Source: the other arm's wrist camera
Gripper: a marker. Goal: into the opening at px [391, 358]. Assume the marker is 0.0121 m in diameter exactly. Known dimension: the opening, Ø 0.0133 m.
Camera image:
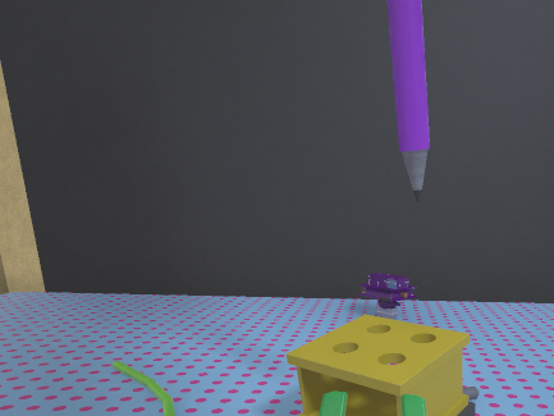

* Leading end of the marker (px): [418, 202]
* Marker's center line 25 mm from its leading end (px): [413, 135]
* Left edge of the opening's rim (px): [377, 359]
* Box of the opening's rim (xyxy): [377, 352, 405, 364]
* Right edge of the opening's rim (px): [405, 358]
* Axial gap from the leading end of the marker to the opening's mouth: 69 mm
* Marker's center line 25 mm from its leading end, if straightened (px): [416, 135]
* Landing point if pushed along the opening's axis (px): [423, 354]

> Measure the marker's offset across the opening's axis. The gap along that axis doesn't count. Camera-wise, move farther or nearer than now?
Nearer

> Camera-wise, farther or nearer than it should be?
Farther
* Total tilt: 2°
